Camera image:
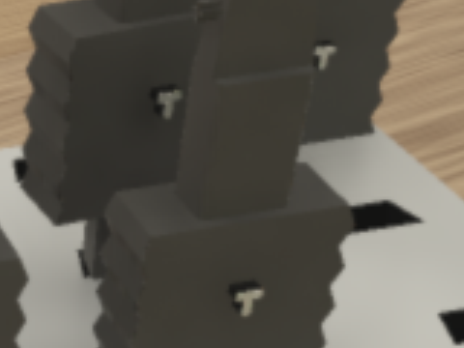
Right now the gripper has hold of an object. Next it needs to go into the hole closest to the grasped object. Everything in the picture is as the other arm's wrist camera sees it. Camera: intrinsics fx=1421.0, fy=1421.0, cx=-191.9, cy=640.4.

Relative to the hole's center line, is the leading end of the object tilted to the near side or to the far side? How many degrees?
0°
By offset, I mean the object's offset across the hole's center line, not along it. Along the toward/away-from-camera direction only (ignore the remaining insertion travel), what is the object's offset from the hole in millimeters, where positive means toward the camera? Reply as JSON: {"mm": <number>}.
{"mm": 5.4}
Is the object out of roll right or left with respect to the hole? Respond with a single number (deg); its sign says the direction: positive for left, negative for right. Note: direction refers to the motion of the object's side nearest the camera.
-5
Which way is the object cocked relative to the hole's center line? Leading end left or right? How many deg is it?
0°
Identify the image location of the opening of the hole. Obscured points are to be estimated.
(116, 258)
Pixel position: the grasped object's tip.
(118, 262)
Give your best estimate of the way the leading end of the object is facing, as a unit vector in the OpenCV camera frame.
[0.05, 0.71, 0.70]
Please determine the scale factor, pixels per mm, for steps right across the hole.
5.6
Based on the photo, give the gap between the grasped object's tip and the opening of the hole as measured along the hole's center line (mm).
2.2 mm
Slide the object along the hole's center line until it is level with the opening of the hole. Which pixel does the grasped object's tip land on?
(116, 273)
